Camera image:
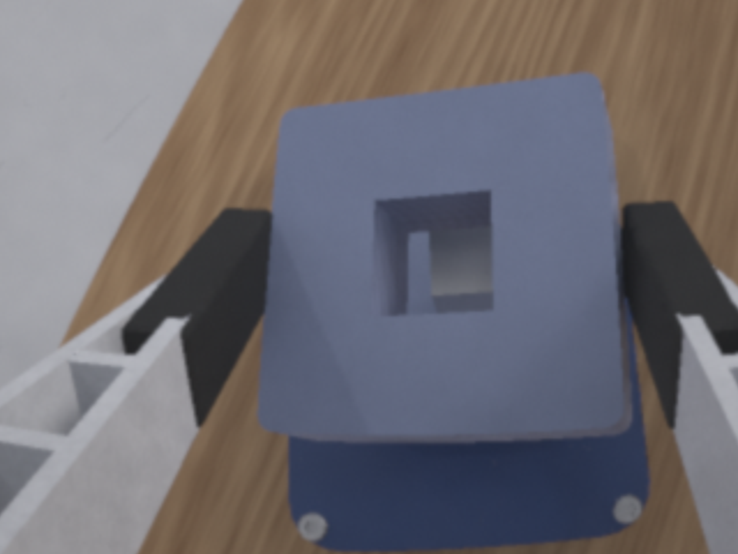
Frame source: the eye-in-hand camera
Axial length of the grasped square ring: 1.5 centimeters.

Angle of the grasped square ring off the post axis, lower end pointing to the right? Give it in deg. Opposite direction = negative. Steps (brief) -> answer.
Lower end at (460, 281)
10 mm back along its center line: (441, 263)
If it were straight, that would be at (457, 261)
The difference has a component of 15.9 px to the left
At about 7.68 px/mm, that's 15.9 / 7.68 = 2.1 mm
Its top leans asin(2.1 / 10) = 12° that way, so its lower end points to the right
Answer: 12
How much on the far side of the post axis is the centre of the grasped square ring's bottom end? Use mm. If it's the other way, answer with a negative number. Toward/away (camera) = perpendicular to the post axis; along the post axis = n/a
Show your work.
Lower end at (460, 281), post at (468, 255)
Gap along the axis ≈ 11.3 mm
Pushed straight on, it lands at (464, 299)
Its miss has a component of 43.3 px nearer to the camera
Scale that way ≈ 6.16 px/mm
Offset = 43.3 / 6.16 = 7.0 mm
Answer: -7.0
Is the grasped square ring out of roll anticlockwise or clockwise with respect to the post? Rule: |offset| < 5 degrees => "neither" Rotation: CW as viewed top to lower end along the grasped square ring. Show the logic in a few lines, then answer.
Across its lower end, its midline runs from (312, 288) to (623, 267)
Matched to the post, that would run from (311, 297) to (622, 258)
So it's rolled about 3° clockwise
Answer: neither
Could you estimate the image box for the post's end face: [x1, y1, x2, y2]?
[428, 216, 511, 295]
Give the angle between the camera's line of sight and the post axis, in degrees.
17
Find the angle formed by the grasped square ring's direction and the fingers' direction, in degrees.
41
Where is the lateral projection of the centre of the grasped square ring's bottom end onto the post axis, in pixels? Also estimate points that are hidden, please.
(466, 233)
